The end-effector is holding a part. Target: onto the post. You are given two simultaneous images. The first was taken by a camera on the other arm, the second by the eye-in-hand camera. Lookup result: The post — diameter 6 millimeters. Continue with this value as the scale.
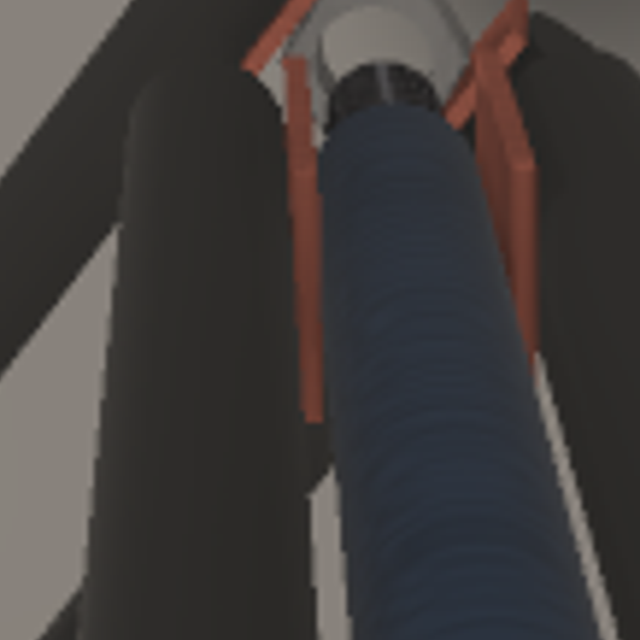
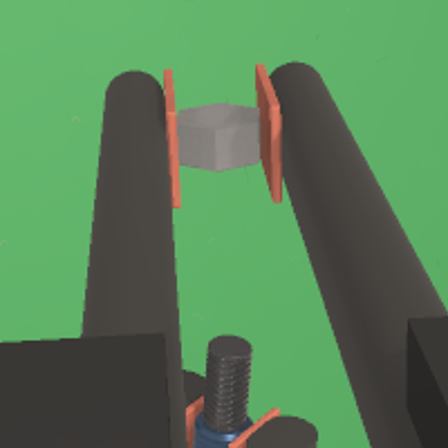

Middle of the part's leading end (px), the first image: (373, 63)
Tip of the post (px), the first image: (382, 115)
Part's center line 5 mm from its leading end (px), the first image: (379, 43)
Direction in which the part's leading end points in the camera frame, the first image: [-0.12, 0.28, -0.95]
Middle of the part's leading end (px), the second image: (219, 157)
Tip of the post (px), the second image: (230, 345)
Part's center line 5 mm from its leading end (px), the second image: (218, 116)
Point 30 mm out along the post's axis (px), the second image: (247, 127)
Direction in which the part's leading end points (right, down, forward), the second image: [0.05, 0.95, 0.30]
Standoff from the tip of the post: 27.3 mm
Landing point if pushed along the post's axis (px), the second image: (205, 358)
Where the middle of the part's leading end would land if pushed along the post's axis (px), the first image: (397, 203)
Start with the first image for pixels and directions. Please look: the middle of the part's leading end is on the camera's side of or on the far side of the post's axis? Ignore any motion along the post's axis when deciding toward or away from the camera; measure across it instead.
Far side
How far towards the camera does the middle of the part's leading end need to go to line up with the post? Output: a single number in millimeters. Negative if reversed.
4.6
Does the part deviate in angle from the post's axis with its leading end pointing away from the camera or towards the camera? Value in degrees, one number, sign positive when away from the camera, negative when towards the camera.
-2
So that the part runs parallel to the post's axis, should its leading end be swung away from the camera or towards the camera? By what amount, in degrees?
2 degrees away
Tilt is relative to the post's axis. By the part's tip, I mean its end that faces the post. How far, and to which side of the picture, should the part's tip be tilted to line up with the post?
6° to the right
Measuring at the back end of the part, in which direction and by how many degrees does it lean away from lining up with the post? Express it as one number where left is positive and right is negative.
-6°
